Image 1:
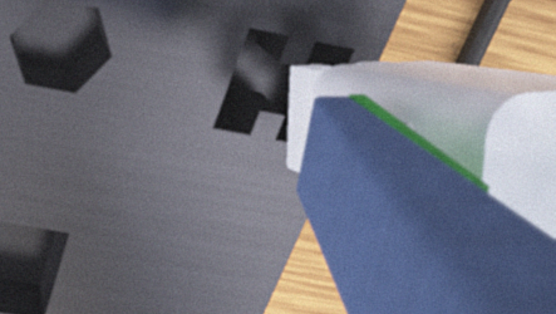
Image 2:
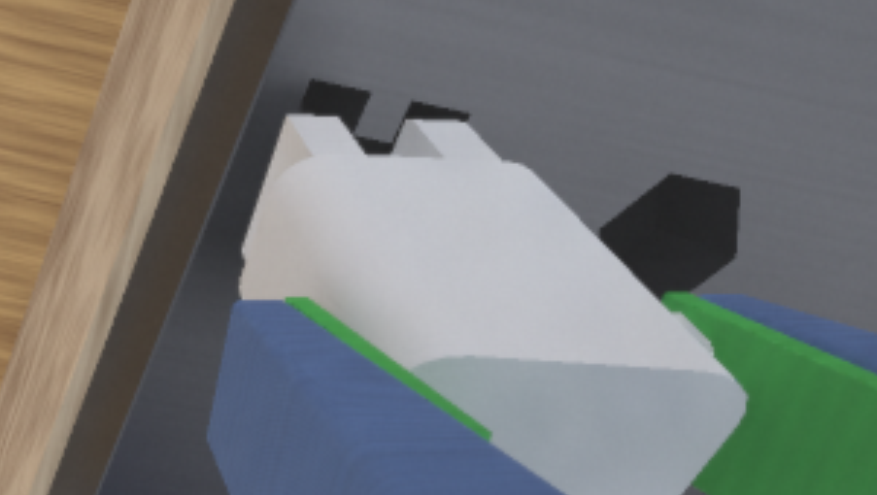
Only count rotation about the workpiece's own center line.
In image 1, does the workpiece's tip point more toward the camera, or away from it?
away
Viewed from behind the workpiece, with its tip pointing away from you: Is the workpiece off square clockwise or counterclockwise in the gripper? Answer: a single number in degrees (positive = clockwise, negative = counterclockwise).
-1
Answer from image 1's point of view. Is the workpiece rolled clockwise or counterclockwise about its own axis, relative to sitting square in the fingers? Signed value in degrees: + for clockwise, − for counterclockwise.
-1
